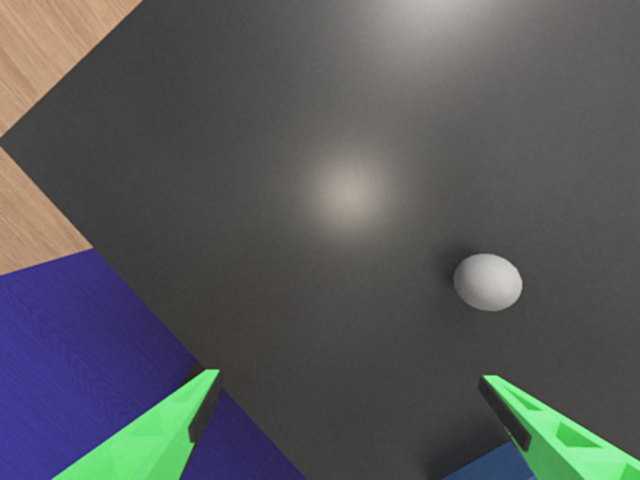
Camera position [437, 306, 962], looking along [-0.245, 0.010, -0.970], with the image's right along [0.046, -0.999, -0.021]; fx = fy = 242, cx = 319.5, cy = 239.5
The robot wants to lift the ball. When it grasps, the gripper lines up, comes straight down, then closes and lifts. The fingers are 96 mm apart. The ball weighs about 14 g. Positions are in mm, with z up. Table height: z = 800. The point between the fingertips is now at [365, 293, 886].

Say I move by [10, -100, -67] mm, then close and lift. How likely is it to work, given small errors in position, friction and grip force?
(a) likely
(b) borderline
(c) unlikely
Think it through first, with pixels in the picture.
Open fingertips: [421, 288] and [575, 290]
Their height above the table: 18 mm
Way in: clear.
The fingers overlap it by 17 mm from their tips.
Width at the pads: 34 mm
Once gripped, the pads press on it about 15° from head-on.
Weight: about 14 g
Center of mass: [485, 281], 5 mm horizontally from the middle of where it's gripped
The pads can hold that.
Answer: a

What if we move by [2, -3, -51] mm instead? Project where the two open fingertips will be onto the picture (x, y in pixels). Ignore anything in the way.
[263, 304] and [429, 307]

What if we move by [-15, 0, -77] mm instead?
[269, 306] and [406, 309]
